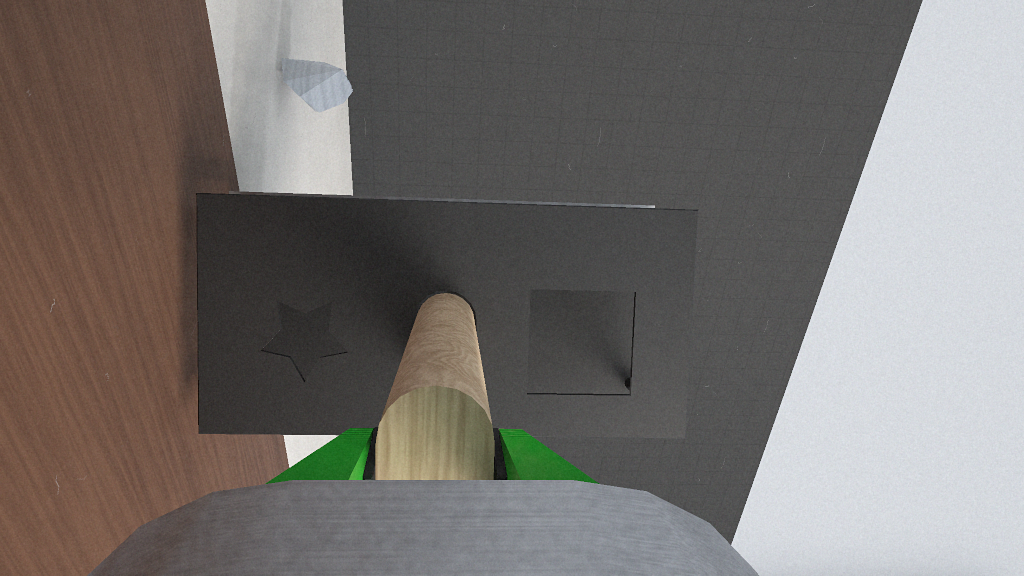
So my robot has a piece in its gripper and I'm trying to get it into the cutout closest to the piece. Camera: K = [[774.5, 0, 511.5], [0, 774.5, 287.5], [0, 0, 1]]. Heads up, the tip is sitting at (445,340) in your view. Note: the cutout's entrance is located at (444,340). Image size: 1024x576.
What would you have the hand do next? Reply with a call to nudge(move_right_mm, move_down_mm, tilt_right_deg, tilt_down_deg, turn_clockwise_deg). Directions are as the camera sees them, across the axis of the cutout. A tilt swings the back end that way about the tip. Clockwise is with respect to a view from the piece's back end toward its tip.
nudge(0.0, 0.0, 0, 0, 0)
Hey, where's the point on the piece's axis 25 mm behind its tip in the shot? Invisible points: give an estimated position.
(443,355)
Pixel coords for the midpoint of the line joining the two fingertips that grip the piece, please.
(436,443)
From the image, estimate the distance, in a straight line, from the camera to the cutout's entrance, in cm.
25.2 cm
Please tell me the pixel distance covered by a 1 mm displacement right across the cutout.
3.1
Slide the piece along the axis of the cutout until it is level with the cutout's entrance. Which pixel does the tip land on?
(445,340)
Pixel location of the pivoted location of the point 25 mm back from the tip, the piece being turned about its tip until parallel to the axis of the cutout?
(444,355)
